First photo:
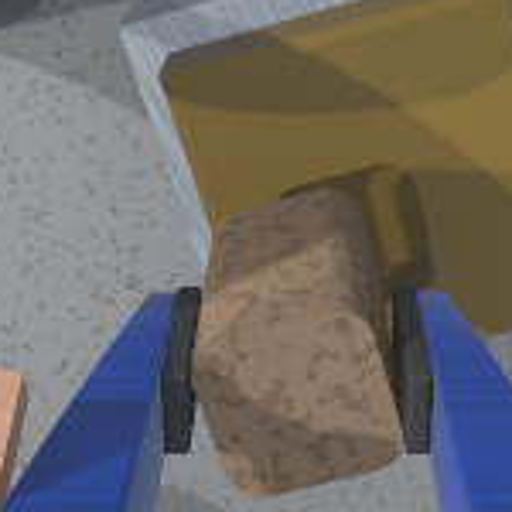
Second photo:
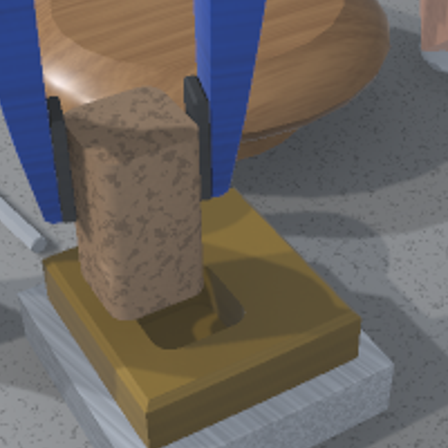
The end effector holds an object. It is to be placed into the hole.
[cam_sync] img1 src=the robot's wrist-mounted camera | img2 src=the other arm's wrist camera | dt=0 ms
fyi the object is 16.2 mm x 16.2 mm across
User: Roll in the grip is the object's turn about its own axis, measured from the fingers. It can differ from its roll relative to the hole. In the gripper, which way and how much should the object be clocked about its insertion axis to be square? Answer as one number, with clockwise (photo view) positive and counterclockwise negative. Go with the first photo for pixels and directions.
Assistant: 16°
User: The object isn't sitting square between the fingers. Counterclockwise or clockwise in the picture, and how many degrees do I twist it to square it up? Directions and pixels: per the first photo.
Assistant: Clockwise, 16°
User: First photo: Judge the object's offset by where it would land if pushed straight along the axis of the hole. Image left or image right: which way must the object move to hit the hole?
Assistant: Image right
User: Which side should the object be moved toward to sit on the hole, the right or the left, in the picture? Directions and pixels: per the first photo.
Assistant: right
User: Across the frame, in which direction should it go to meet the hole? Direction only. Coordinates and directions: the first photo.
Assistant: right
